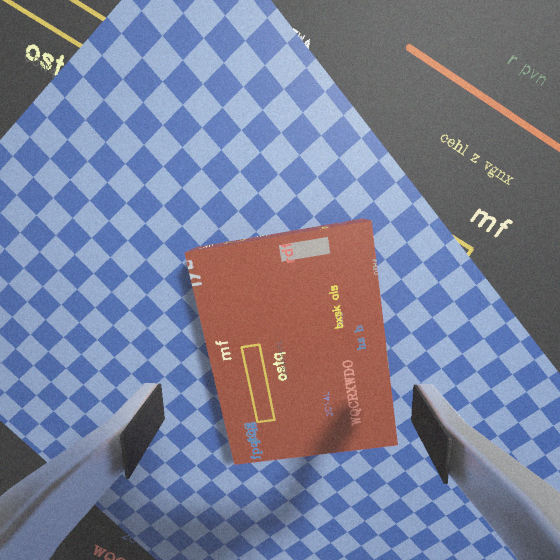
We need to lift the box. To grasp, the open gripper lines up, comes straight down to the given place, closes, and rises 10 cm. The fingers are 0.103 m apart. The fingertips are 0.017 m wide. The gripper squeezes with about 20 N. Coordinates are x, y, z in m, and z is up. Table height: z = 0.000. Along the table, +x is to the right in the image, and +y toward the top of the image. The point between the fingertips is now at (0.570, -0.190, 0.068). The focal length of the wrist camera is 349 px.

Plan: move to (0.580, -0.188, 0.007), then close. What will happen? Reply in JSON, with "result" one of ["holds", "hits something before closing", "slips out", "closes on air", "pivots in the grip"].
{"result": "hits something before closing"}

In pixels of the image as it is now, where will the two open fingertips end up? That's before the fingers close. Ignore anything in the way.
(217, 341) and (394, 340)

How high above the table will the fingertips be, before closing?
0.007 m

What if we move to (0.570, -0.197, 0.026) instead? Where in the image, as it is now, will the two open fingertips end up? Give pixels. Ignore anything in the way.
(192, 369) and (385, 369)

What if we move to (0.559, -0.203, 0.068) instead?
(139, 427) and (381, 429)

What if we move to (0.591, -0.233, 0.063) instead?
(219, 481) and (448, 485)
